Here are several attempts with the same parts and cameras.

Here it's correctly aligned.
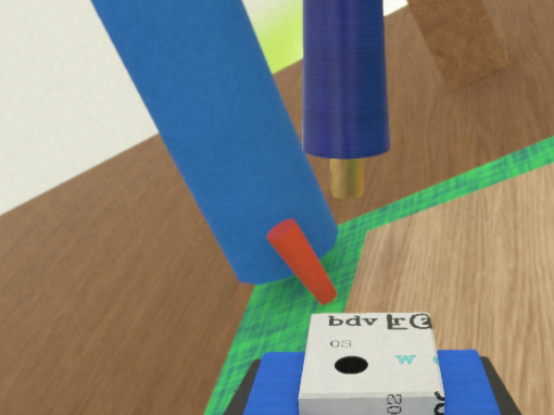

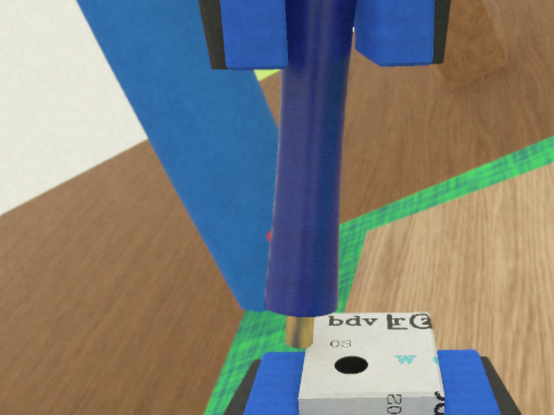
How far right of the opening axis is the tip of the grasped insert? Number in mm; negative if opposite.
-8
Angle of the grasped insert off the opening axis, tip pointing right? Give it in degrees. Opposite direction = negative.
-6
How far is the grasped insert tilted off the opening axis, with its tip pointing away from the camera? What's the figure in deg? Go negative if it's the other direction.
-9
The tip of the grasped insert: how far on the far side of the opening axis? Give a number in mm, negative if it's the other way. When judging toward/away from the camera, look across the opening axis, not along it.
6

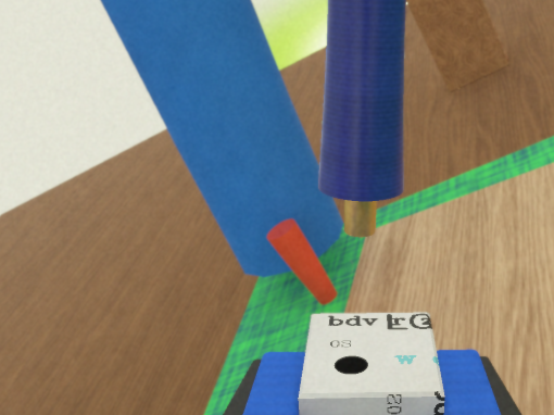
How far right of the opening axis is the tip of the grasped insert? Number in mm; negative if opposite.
2
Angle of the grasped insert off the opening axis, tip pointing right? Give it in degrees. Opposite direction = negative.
-2
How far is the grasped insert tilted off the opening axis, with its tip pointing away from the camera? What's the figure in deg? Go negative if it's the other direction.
0
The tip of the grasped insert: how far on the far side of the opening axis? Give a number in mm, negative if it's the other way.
0

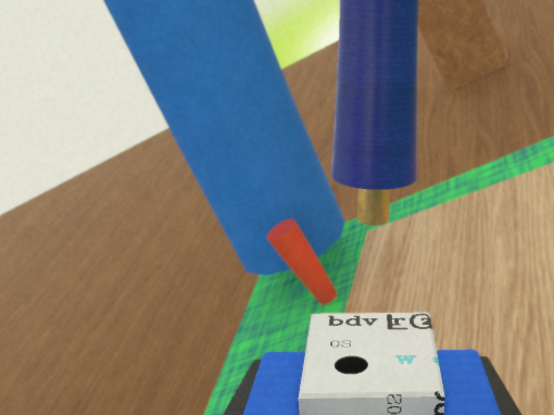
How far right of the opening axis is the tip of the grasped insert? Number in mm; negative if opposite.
3
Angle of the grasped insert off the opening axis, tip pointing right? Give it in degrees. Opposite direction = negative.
-2
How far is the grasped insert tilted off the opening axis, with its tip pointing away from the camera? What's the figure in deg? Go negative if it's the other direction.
1
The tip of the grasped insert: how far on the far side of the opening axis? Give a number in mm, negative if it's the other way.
1

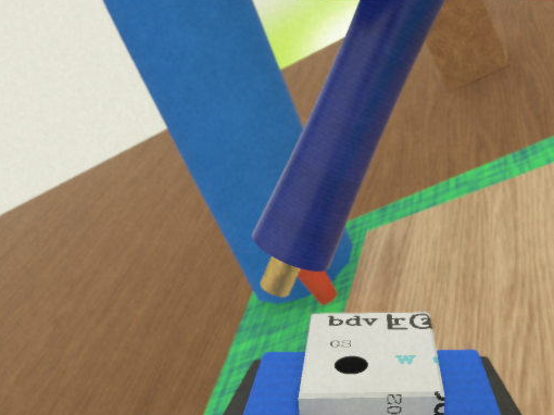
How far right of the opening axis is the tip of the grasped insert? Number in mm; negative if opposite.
-11
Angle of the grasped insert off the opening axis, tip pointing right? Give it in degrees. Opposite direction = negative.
-25
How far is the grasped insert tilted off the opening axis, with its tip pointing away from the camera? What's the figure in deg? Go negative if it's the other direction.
-2

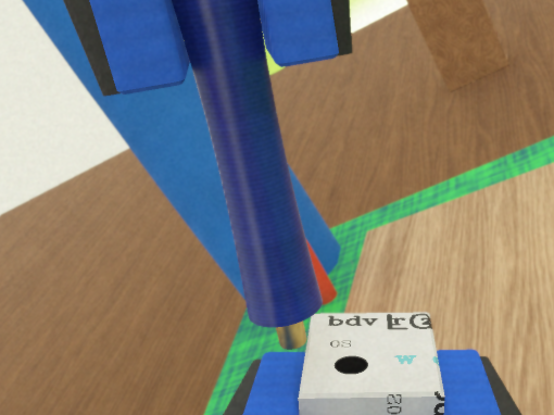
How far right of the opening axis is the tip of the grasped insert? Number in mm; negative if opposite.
-9
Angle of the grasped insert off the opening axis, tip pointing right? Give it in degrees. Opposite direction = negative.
8
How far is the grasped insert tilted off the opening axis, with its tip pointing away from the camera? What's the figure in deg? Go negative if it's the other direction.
1
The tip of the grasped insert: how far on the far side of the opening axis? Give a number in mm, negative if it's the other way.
7

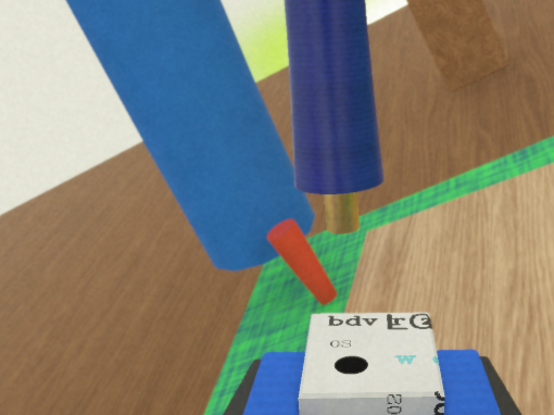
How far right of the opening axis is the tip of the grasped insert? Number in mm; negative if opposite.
-1
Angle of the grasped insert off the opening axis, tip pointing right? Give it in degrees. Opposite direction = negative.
3
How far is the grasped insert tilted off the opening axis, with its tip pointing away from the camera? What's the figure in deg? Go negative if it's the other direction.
-2
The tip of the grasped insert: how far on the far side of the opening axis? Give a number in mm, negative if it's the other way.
-3

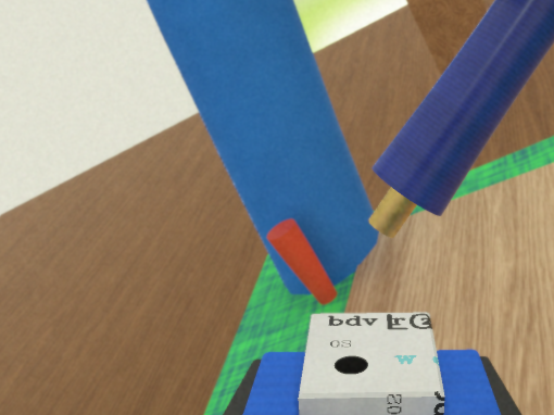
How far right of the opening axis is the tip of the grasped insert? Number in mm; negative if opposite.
5
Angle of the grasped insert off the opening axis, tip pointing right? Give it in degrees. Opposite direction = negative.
-34
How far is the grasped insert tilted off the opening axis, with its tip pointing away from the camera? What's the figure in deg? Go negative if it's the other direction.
-6
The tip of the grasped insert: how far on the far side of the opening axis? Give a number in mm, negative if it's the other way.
1
